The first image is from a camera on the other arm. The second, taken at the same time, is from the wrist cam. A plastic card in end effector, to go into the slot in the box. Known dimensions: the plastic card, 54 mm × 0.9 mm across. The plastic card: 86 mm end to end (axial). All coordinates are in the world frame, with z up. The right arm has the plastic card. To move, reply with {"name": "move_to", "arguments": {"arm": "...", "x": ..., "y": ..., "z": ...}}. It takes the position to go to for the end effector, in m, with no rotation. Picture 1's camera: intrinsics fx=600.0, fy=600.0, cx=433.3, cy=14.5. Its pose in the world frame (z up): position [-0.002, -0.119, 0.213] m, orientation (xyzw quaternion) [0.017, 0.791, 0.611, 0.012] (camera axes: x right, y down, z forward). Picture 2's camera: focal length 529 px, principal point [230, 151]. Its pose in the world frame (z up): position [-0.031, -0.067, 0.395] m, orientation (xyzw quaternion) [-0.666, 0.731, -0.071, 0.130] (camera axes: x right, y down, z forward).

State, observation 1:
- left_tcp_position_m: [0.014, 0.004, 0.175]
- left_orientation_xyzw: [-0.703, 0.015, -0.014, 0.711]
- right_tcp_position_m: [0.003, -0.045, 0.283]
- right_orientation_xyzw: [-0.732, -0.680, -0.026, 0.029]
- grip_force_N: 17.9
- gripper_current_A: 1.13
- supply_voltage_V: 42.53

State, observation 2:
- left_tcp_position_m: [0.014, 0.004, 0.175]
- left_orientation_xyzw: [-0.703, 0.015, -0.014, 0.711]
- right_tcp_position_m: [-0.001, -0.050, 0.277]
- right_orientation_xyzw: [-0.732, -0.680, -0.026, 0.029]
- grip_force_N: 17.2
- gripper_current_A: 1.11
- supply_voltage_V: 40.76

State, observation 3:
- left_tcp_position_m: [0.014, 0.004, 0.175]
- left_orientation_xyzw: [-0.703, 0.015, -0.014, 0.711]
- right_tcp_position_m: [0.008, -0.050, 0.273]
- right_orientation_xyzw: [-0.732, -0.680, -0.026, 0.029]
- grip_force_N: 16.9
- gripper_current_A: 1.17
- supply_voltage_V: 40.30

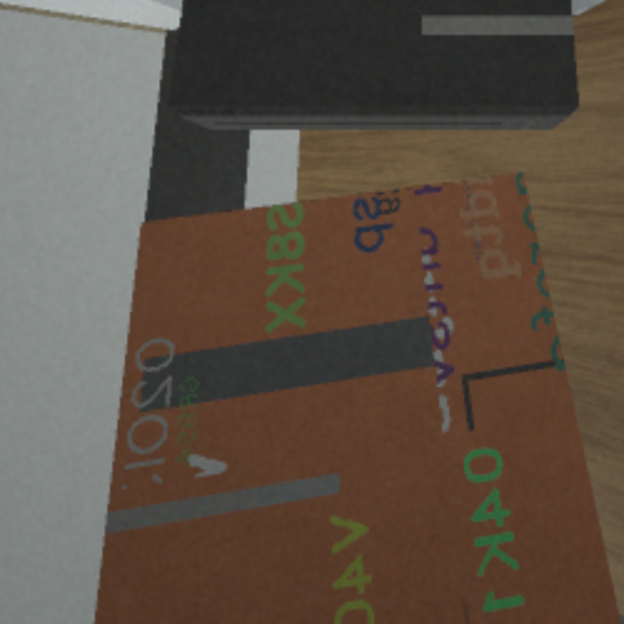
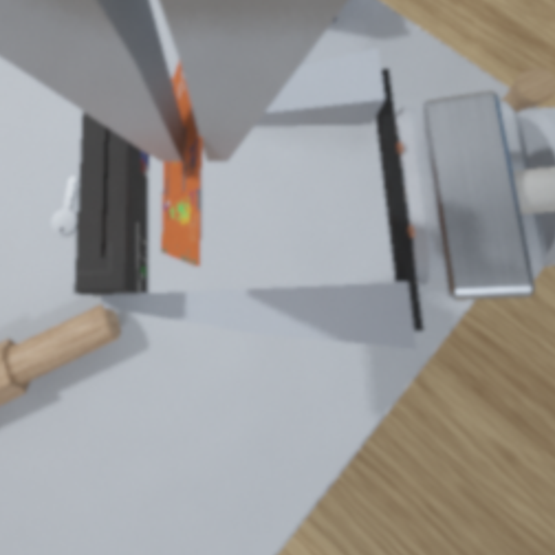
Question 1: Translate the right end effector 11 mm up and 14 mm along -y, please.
{"name": "move_to", "arguments": {"arm": "right", "x": 0.008, "y": -0.064, "z": 0.284}}

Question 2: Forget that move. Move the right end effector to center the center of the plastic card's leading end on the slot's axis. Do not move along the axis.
{"name": "move_to", "arguments": {"arm": "right", "x": 0.010, "y": -0.026, "z": 0.275}}
